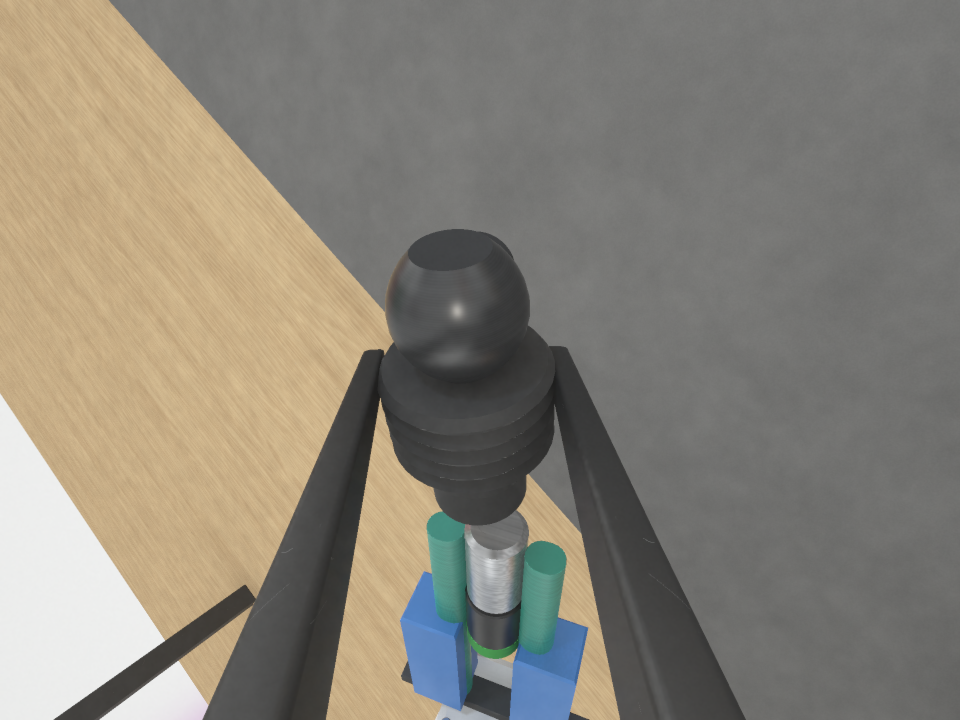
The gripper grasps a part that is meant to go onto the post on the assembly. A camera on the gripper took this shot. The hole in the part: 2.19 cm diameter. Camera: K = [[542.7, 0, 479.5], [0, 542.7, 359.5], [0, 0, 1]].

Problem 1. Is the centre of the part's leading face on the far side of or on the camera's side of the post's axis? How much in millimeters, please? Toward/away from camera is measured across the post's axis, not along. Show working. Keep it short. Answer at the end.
Leading end at [480, 485], post at [496, 526]
Gap along the axis ≈ 25.8 mm
Pushed straight on, it lands at [481, 538]
Its miss has a component of 12.0 px towards the camera
Scale that way ≈ 2.73 px/mm
Offset = 12.0 / 2.73 = 4.4 mm
=> Camera's side, 4.4 mm
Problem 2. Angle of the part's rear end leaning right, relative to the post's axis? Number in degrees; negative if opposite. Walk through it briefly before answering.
Leading end at [480, 485]
50 mm back along its center line: [463, 349]
If it were straight, that would be at [478, 343]
The difference has a component of 15.2 px left
At about 4.41 px/mm, that's 15.2 / 4.41 = 3.4 mm
Its rear end leans asin(3.4 / 50) = 4° that way, so its leading end points right
=> -4
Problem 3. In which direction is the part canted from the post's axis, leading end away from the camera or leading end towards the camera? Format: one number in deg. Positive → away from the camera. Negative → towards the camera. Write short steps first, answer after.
If it were straight, the part would be seen about 39° from end-on
It's seen about 37° from end-on
Its rear end leans 39 - 37 = 2° towards the camera, so its leading end points away from the camera
=> 2
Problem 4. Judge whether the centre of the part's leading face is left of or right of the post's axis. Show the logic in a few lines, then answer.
Leading end at [480, 485], post at [496, 526]
Gap along the axis ≈ 25.8 mm
Pushed straight on, it lands at [481, 538]
Its miss has a component of 15.6 px left
Scale that way ≈ 3.16 px/mm
Offset = 15.6 / 3.16 = 4.9 mm
=> Left
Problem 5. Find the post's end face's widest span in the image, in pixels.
52 px
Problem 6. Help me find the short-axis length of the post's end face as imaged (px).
45 px
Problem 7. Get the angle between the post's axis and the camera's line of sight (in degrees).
35°
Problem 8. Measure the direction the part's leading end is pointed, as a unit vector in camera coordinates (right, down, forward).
[0.08, 0.76, 0.64]
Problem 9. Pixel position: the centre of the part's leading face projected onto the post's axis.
[497, 473]
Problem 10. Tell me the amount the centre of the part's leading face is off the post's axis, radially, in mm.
6.6 mm
